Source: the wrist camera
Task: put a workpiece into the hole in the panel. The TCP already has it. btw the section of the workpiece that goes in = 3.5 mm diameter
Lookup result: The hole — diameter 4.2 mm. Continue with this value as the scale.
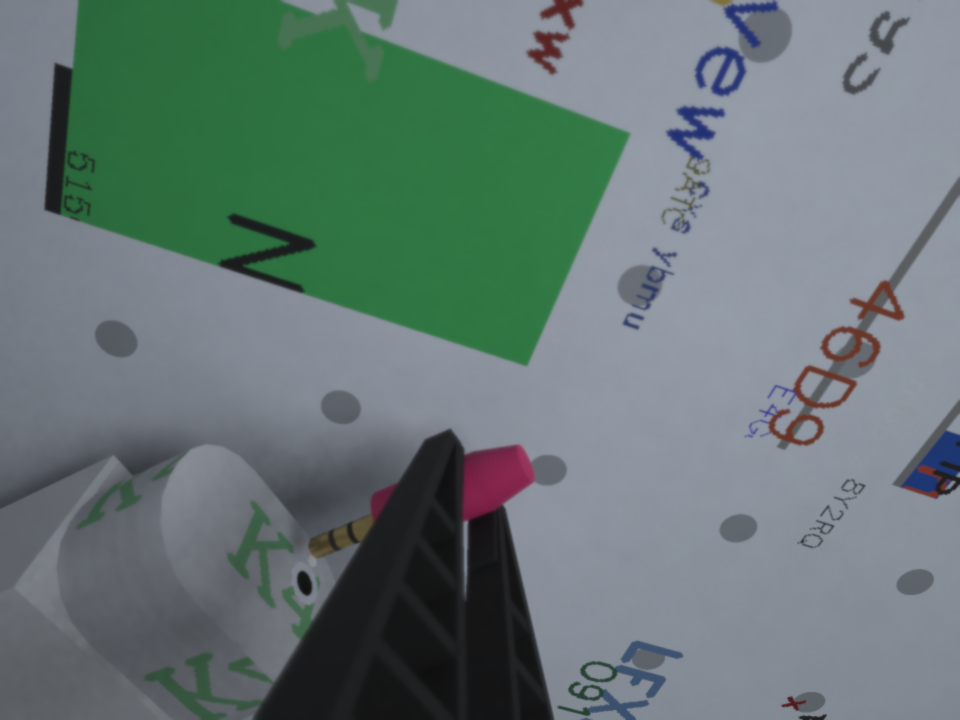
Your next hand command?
Move the workpiece 5 mm toward the bottom of the picture and 2 mm further from the camera. Then push it straight in.
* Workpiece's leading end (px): [312, 549]
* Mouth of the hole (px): [304, 583]
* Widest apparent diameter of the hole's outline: 26 px
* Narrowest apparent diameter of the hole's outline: 14 px
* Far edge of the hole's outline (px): [310, 580]
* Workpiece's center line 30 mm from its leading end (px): [476, 483]
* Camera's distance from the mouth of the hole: 13.2 cm
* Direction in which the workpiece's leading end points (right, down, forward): [-0.88, 0.40, 0.25]
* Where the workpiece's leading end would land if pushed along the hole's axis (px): [290, 558]
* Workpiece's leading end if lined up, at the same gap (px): [327, 574]
